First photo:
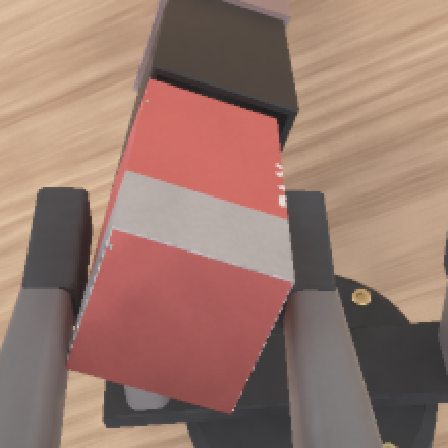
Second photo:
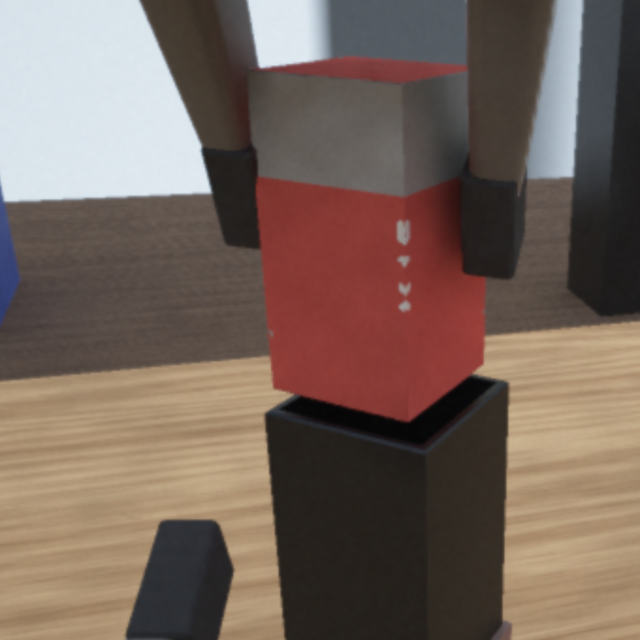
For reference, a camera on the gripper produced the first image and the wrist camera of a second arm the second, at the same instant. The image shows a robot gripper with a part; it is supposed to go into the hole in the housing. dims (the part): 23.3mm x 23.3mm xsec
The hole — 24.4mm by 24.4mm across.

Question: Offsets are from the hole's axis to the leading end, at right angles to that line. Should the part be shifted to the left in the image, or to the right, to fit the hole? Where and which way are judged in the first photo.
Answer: It should be shifted to the right.
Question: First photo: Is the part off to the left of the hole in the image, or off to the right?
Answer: It's off to the left.
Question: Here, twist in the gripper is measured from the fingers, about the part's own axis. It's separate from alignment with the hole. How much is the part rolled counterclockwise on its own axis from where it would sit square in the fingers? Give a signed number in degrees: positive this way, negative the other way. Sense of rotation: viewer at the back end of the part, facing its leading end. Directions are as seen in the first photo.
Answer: -17
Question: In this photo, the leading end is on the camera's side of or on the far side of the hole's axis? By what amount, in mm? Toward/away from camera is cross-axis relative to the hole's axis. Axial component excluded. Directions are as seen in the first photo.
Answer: camera's side, 0.9 mm
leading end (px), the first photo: (192, 154)
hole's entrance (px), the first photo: (202, 152)
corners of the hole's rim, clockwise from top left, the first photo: (157, 74), (289, 115), (243, 225), (120, 188)
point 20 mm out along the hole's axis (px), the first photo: (197, 213)
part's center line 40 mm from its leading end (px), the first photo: (177, 300)
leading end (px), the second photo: (382, 376)
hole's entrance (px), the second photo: (391, 395)
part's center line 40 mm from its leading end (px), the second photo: (373, 108)
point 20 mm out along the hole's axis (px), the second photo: (388, 270)
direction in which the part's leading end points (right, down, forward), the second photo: [-0.03, 0.91, 0.42]
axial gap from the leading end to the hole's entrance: 2.5 mm
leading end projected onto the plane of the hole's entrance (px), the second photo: (382, 391)
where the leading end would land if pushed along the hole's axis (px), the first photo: (193, 147)
